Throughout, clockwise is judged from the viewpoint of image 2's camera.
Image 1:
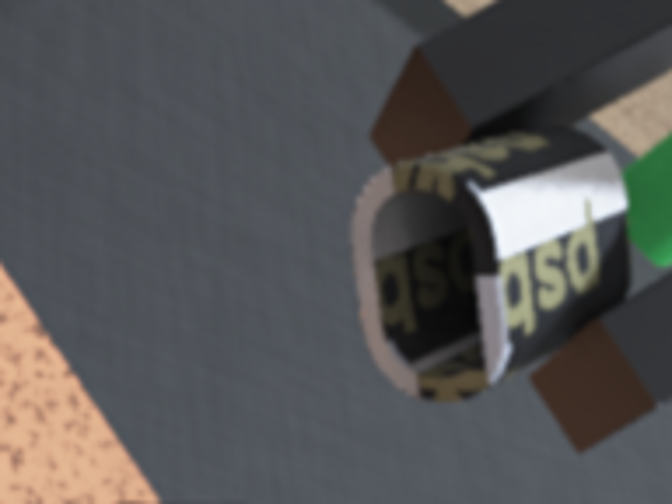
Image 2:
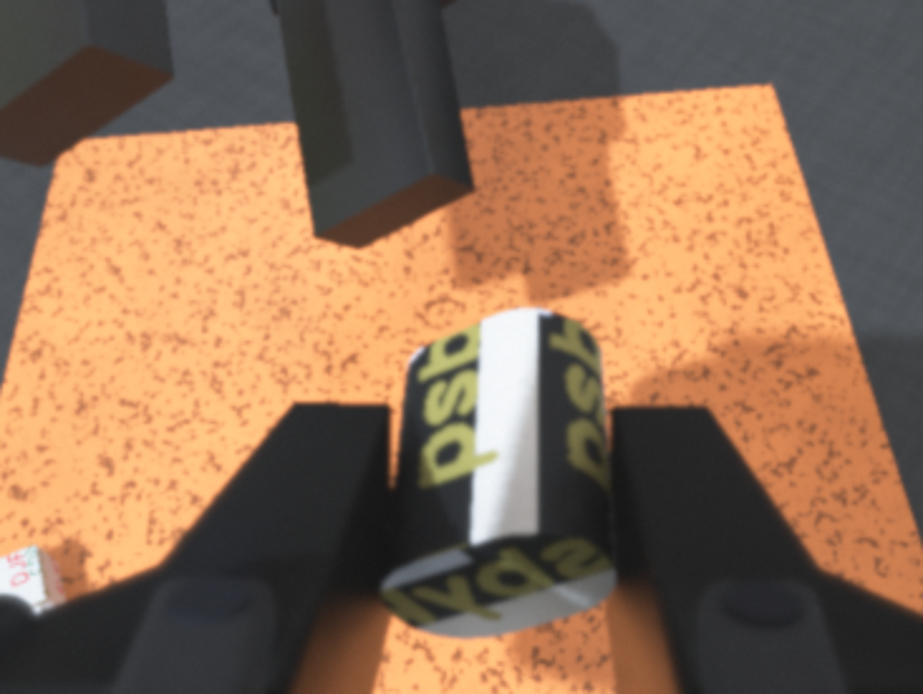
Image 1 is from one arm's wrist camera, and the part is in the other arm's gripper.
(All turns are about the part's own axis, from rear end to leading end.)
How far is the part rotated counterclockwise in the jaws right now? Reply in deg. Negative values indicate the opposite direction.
32

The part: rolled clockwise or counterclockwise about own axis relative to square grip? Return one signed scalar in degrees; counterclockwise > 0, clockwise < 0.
32
